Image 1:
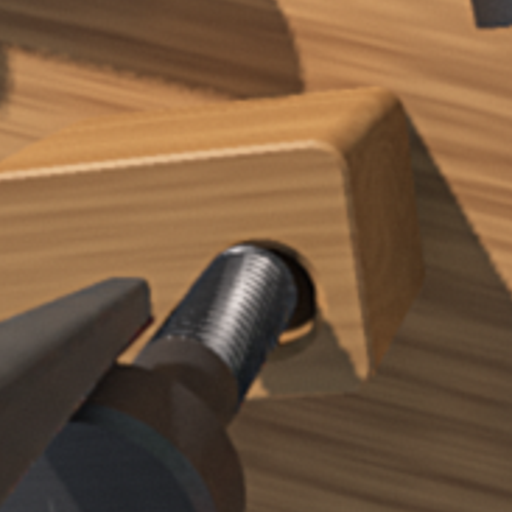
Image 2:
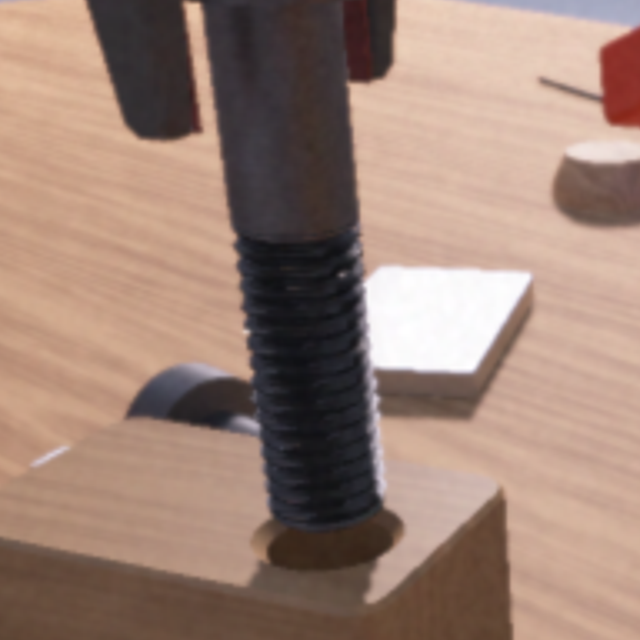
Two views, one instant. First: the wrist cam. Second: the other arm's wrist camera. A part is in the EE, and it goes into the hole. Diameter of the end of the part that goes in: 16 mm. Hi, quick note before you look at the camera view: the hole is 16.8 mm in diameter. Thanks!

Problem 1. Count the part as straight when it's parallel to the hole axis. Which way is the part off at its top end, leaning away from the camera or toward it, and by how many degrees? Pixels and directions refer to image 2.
Toward the camera, 3°
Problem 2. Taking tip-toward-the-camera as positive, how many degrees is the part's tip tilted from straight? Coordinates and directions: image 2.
-3 degrees
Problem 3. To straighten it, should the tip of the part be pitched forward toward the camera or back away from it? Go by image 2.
The tip should be pitched forward toward the camera.
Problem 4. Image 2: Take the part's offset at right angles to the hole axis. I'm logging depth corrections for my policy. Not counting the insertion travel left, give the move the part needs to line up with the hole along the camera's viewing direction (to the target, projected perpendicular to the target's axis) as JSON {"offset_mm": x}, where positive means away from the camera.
{"offset_mm": -2.7}
